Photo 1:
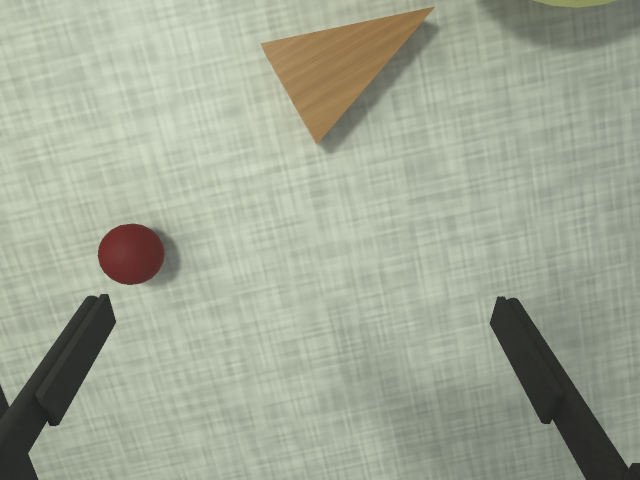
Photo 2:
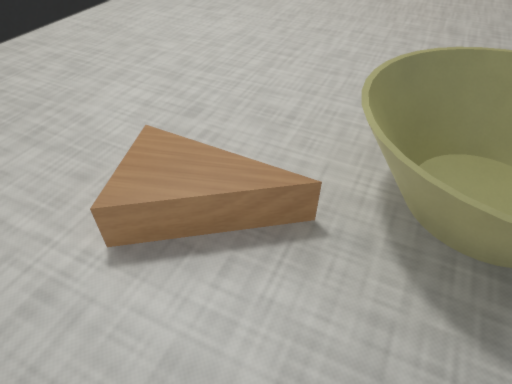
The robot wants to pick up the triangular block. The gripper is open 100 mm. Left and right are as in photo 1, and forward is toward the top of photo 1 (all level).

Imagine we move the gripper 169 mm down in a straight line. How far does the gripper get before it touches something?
All the way
